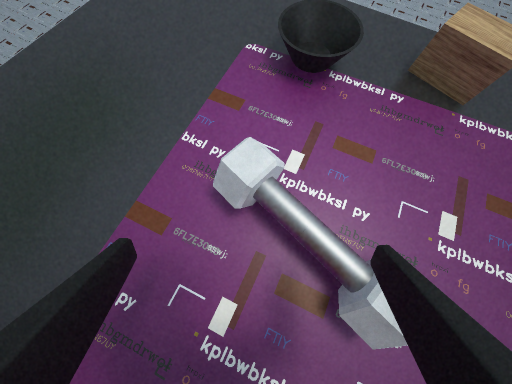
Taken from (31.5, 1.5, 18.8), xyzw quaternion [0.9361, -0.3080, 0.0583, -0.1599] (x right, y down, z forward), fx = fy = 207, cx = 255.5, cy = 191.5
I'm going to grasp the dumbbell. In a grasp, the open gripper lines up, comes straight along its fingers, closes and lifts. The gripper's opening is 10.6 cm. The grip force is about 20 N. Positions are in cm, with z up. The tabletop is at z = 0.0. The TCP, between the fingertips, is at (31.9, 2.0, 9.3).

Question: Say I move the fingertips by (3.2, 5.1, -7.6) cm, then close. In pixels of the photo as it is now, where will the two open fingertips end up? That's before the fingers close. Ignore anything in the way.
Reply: (189, 184) and (309, 187)

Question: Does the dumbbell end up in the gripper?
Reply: No.

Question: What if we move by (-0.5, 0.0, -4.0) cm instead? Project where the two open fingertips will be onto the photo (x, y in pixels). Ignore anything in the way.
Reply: (161, 257) and (332, 262)

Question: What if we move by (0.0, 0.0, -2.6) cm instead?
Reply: (159, 251) and (348, 256)

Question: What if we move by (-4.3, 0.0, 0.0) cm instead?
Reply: (35, 313) and (300, 320)
